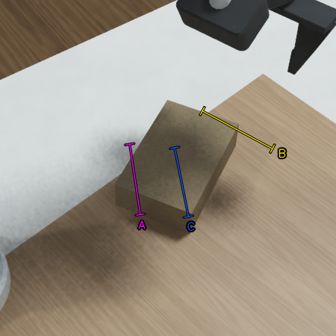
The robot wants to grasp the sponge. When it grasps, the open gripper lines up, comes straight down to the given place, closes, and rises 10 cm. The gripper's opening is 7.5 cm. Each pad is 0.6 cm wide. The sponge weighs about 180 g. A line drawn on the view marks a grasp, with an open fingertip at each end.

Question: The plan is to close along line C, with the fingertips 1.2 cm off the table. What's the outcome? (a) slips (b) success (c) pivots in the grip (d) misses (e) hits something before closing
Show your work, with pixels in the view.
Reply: Open fingertips: [174, 147] and [188, 216]
Way in: a finger hits the sponge at [172, 134].
Answer: e
